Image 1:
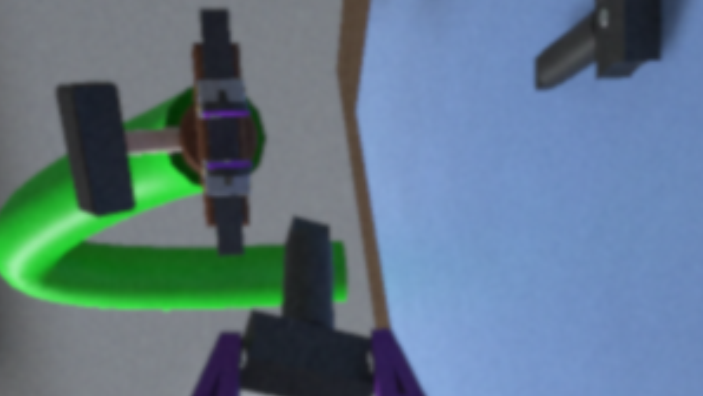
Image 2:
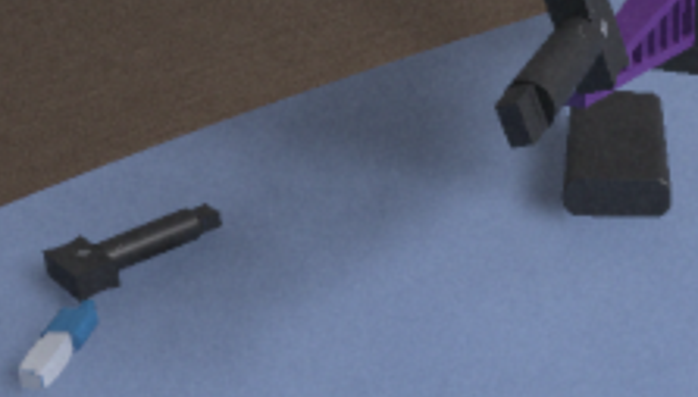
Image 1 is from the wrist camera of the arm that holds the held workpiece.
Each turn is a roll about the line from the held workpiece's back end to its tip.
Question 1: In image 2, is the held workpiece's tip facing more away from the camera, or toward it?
Toward
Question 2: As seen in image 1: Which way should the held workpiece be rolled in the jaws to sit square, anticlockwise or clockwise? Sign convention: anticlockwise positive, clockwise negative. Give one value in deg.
18
